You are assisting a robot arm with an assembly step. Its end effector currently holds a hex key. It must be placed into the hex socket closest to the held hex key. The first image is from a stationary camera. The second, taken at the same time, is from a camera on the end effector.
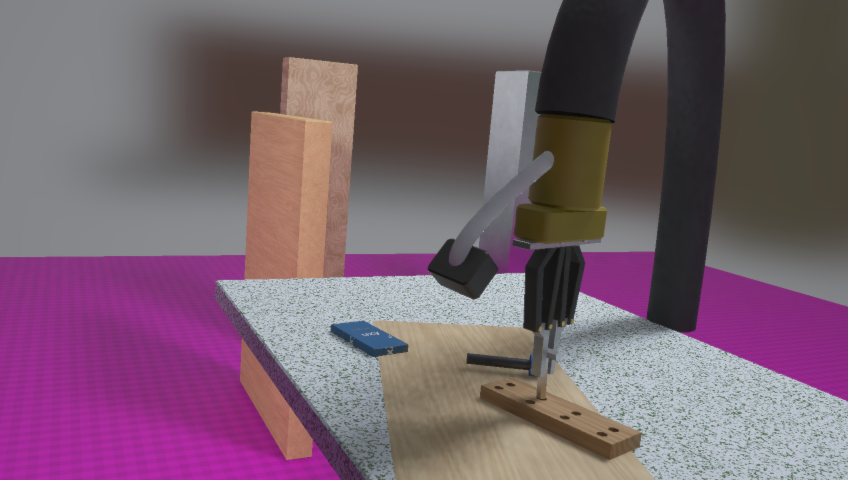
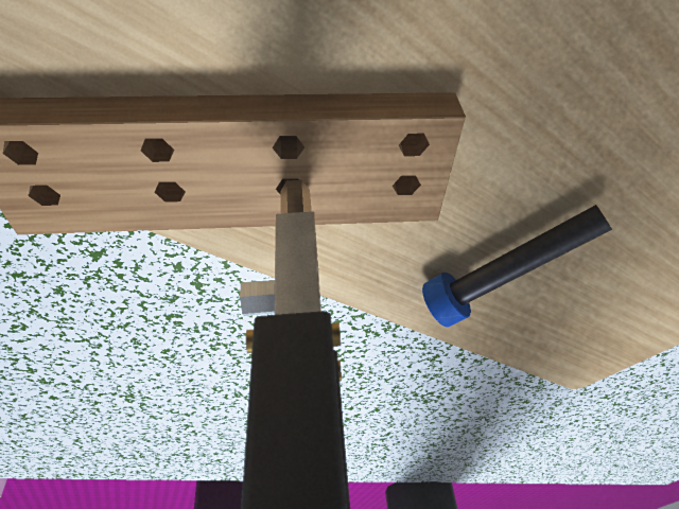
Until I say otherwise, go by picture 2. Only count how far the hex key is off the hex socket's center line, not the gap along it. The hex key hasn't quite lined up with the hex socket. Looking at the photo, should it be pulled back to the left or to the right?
It should be pulled back to the left.
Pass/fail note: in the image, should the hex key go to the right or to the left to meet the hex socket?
To the left
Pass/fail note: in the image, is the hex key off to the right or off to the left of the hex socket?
Off to the right
